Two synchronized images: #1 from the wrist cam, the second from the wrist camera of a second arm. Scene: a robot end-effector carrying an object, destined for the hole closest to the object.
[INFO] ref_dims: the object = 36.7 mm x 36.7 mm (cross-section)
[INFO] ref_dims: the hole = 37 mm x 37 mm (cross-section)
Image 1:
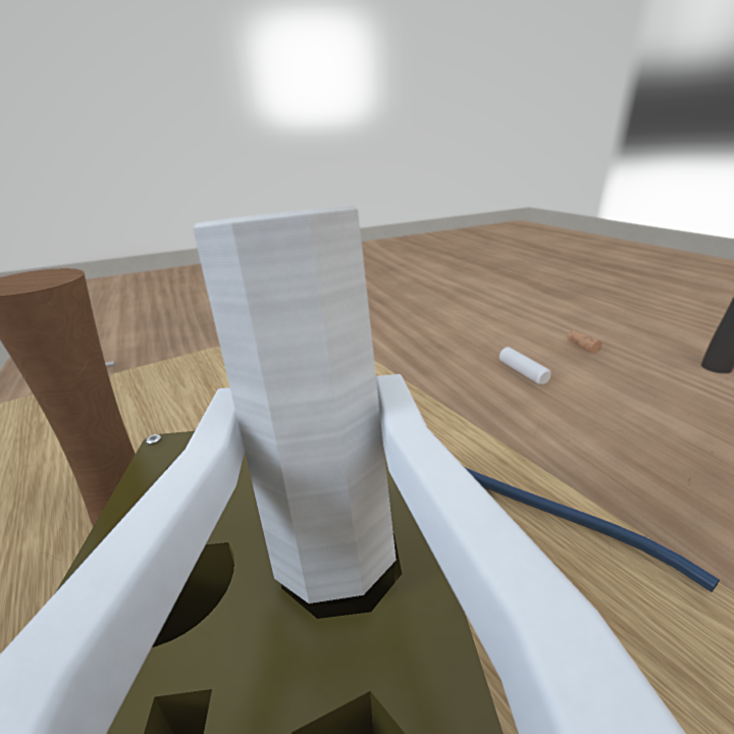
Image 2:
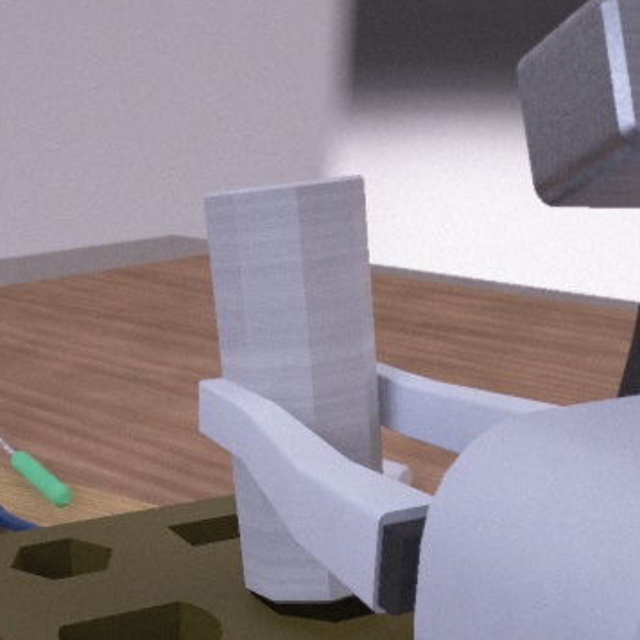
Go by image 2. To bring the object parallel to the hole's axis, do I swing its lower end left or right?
left

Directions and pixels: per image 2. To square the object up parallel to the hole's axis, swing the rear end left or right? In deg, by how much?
right, 7°

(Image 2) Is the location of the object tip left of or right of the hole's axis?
left

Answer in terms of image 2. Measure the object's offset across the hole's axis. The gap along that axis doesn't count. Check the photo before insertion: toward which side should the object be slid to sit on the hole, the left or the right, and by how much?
The right, 1.3 mm

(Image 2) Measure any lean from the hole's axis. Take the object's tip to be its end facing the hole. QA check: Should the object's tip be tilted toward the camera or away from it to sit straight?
The tip should be tilted 5° away from the camera.

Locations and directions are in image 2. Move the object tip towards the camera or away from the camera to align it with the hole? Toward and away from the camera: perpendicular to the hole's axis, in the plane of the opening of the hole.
away

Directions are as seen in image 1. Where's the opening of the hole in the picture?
(341,559)

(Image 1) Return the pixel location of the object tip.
(335,553)

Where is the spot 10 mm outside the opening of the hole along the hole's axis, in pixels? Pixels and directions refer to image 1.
(338,537)

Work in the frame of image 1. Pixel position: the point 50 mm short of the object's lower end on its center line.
(311,411)

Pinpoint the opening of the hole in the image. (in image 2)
(322,591)

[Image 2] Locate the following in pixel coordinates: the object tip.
(318,581)

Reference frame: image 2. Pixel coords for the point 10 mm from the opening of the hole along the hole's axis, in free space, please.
(324,557)

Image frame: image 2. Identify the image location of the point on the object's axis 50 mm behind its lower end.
(302,397)

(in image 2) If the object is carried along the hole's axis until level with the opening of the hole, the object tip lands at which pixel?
(317,591)

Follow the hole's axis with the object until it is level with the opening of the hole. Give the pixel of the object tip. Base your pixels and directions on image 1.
(336,559)

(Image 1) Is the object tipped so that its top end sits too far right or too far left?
left
